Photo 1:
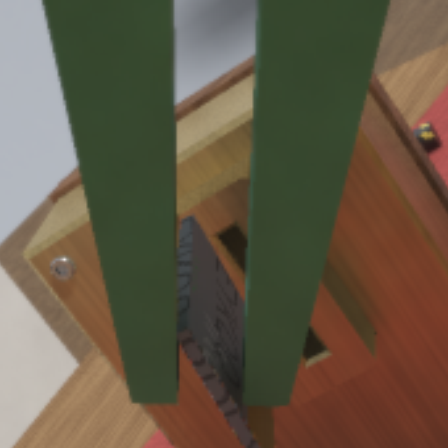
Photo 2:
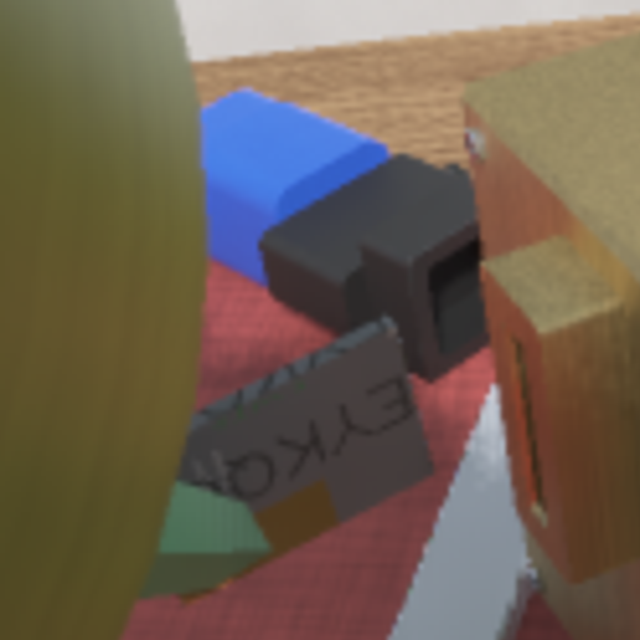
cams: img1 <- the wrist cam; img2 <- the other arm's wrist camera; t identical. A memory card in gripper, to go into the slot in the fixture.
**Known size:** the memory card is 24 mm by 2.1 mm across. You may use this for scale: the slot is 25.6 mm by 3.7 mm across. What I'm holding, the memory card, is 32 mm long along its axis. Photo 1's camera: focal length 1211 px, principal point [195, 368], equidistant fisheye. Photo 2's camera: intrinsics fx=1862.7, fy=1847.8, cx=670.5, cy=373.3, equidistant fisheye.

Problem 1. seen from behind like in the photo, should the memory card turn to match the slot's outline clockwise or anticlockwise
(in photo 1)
anticlockwise
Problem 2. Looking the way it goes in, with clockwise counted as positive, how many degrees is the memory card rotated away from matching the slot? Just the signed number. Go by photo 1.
+8
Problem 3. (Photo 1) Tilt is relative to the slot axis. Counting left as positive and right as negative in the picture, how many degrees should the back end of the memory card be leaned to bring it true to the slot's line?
7°
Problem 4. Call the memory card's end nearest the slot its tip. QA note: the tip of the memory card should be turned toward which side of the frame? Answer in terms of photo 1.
Right
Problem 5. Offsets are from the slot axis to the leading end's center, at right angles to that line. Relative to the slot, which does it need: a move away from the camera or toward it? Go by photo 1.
away
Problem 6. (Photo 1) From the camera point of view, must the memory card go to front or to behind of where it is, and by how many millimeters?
To behind, 6.4 mm
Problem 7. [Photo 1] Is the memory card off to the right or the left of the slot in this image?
The left
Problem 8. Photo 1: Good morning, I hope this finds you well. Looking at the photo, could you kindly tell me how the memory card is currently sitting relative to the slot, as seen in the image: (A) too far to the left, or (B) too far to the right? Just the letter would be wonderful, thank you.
A
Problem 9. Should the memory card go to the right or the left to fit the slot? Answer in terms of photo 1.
It should go to the right.
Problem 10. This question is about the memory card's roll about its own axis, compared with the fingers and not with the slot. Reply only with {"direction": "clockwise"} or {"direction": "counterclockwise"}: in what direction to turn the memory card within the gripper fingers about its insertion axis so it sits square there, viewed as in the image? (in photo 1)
{"direction": "clockwise"}
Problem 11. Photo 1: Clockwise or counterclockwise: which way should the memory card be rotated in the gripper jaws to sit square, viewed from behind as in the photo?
Clockwise
